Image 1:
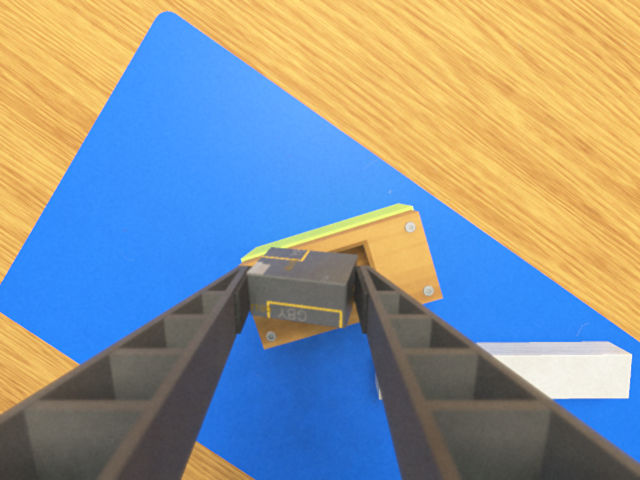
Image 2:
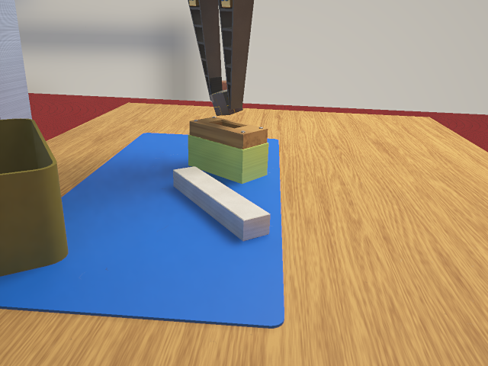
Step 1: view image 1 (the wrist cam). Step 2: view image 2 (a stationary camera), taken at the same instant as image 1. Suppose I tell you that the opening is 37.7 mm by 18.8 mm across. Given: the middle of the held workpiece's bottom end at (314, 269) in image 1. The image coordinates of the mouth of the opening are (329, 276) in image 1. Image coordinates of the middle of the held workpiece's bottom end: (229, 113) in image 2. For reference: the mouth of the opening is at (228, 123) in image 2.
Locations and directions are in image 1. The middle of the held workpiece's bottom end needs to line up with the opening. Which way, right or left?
right

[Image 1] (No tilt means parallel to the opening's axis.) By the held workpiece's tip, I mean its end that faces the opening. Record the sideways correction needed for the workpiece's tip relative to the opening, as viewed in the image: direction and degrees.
Left, 13°

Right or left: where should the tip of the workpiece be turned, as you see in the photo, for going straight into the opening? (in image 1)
left

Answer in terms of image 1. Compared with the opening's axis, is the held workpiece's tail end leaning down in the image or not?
yes

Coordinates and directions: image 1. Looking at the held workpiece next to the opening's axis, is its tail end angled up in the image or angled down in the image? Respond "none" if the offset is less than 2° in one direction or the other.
down

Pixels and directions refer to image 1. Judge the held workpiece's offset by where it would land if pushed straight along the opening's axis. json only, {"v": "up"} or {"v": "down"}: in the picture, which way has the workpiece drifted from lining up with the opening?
{"v": "up"}

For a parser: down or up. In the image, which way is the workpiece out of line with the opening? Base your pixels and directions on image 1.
up

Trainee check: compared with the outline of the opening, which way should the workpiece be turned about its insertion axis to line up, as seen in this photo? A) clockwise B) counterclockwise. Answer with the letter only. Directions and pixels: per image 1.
B

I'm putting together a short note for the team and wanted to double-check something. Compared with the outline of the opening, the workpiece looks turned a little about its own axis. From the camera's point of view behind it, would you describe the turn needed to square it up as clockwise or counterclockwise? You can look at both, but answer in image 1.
Counterclockwise

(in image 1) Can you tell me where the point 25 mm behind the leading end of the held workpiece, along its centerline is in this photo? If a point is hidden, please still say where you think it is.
(296, 299)

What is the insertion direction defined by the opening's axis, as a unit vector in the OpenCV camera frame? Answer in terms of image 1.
[0.04, -0.12, 0.99]

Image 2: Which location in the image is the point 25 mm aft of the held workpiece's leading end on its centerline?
(223, 92)

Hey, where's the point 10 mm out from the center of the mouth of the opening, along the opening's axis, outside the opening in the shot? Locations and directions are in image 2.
(228, 115)

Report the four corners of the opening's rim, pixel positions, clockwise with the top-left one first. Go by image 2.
(210, 122), (222, 120), (245, 125), (234, 127)

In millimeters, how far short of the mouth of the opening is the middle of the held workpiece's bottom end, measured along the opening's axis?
11 mm

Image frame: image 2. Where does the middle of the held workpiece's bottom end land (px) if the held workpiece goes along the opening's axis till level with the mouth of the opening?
(229, 122)

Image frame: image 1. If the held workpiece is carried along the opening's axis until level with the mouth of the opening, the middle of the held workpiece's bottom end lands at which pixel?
(315, 264)
